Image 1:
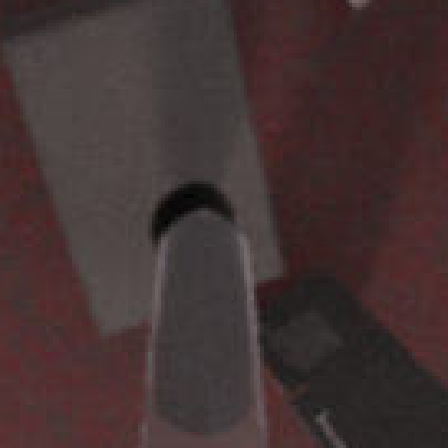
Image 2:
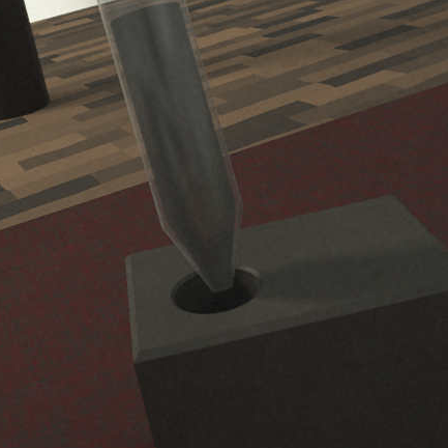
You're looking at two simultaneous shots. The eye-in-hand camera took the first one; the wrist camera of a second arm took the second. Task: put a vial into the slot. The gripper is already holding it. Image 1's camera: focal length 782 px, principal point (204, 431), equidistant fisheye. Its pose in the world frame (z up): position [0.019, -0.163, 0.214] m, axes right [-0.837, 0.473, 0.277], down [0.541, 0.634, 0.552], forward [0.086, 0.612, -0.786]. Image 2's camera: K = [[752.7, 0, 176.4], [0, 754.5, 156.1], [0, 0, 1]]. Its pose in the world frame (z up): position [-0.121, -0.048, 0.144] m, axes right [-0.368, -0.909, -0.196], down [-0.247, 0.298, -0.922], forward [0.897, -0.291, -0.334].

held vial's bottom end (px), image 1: (203, 218)
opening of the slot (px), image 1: (194, 225)
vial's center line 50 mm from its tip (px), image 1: (203, 362)
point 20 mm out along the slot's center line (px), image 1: (222, 260)
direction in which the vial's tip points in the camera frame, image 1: [0.00, -0.67, 0.74]
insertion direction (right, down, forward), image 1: [-0.28, -0.55, 0.79]
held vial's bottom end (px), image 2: (222, 288)
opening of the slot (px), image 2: (216, 287)
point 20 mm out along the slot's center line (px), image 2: (198, 201)
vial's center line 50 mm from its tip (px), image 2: (156, 54)
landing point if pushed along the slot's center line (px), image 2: (223, 291)
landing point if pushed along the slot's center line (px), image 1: (202, 217)
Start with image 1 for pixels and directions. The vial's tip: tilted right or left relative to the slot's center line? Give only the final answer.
right
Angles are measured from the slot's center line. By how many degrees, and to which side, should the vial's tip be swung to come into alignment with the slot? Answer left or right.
16 degrees, left
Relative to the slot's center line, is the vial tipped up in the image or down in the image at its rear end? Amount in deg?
down, 7°
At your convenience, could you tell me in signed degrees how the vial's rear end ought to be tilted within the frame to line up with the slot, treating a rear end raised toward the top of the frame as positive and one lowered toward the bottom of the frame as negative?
+7°
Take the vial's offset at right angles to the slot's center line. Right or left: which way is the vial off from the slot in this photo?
It's off to the right.
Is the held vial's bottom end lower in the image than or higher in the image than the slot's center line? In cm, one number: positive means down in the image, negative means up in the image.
-0.16
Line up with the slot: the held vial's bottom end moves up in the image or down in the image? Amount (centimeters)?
down, 0.16 cm
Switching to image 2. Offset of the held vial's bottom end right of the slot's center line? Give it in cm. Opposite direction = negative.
0.13
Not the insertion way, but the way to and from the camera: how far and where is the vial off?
2.1 mm too close to the camera
